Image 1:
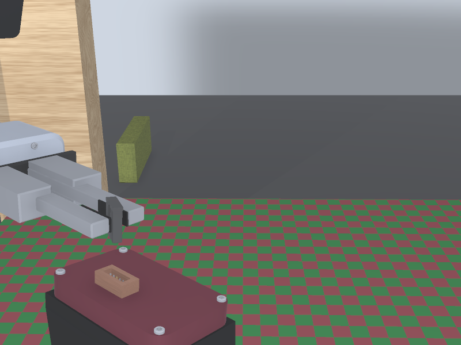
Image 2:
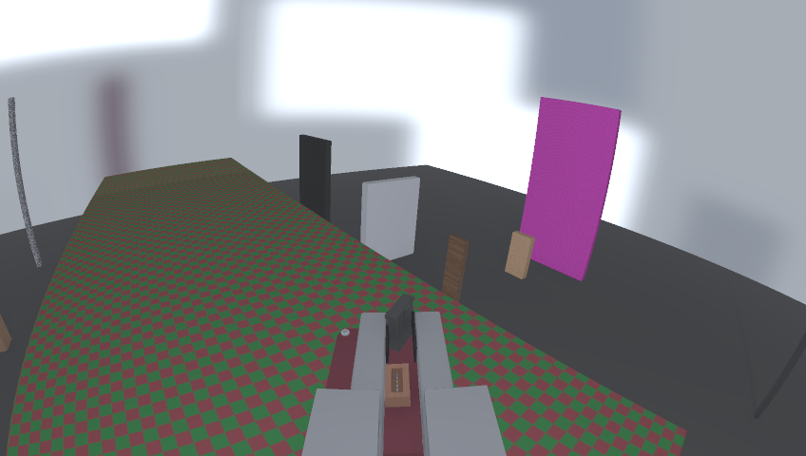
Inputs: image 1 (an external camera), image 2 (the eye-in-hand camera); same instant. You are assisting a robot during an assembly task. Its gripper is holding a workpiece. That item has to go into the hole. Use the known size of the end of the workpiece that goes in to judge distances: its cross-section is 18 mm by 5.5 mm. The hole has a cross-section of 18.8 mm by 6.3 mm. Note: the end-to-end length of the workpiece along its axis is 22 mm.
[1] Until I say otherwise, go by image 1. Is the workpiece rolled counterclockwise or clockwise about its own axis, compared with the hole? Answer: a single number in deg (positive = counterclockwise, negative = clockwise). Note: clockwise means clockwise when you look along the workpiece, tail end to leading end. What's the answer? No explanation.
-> -27
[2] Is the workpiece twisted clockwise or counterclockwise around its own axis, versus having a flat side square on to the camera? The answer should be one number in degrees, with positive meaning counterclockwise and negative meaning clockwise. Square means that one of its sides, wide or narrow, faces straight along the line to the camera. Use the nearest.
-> 12
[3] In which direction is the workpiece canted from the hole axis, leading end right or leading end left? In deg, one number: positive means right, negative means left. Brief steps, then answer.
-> Leading end at x=114, y=237
20 mm back along its center line: x=114, y=204
If it were straight, that would be at x=114, y=205
The difference has a component of 0.4 px left
At about 1.78 px/mm, that's 0.4 / 1.78 = 0.2 mm
Its tail end leans asin(0.2 / 20) = 1° that way, so its leading end points right
So: 1
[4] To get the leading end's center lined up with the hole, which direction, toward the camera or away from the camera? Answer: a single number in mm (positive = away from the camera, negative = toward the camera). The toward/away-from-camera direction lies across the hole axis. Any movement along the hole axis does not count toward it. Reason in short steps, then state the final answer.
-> Image 1: leading end at x=114, y=237, hole at x=116, y=274
Image 2: leading end at x=402, y=340, hole at x=397, y=379
Let g be the gap along the axis, d the offset away from image 1's camera, and s the offset to the right in image 1
s ≈ -2.0 mm
In image 1 it looks 21.7 mm out along the axis: 0.89 g + 0.46 d = 21.7
In image 2 it looks 20.0 mm out along the axis: 0.69 g - 0.53 d + 0.49 s = 20.0
Solving: g = 26.8 mm, d = -4.7 mm
So: 4.7
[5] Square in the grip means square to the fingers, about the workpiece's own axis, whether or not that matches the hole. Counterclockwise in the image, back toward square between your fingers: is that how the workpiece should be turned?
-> Yes
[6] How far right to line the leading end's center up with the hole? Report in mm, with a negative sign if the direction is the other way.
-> 2.0
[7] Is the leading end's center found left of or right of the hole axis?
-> Left
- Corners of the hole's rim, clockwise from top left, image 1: x=102, y=271, x=111, y=267, x=131, y=278, x=122, y=281
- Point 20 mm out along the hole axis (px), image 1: x=117, y=244
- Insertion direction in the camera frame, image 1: [-0.08, 0.95, 0.29]
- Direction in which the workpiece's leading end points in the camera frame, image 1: [-0.06, 0.96, 0.28]
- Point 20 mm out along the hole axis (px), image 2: x=394, y=353
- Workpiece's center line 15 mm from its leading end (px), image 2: x=400, y=316
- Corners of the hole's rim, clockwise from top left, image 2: x=391, y=368, x=402, y=367, x=403, y=392, x=391, y=392
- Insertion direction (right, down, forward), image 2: [0.05, 0.93, 0.36]
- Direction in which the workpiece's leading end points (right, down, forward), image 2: [0.05, 0.92, 0.38]
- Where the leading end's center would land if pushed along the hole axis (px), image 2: x=405, y=376
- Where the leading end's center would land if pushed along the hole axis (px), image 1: x=113, y=278
